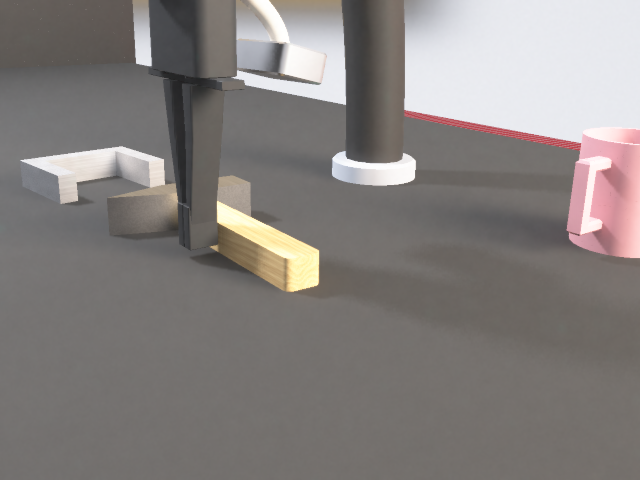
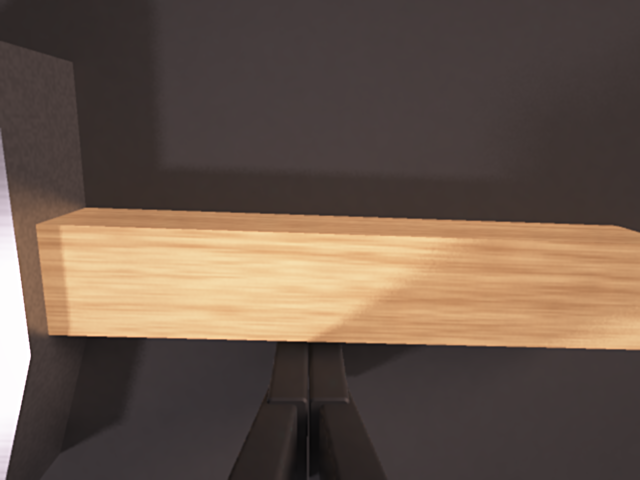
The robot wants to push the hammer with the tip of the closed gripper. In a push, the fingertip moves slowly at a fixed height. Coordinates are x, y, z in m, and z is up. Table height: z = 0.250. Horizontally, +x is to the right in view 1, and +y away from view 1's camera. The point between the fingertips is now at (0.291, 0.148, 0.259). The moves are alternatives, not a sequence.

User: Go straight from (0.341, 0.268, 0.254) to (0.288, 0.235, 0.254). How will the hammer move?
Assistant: It slides along with almost no turn.

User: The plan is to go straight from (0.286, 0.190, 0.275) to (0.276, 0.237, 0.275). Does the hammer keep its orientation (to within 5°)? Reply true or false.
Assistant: true

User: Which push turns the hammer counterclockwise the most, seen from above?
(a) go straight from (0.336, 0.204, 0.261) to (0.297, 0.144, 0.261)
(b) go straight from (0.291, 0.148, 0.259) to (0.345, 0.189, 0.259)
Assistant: (b)

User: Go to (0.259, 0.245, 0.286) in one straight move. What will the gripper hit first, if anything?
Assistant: The hammer

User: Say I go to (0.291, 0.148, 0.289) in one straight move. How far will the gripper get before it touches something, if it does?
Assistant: All the way
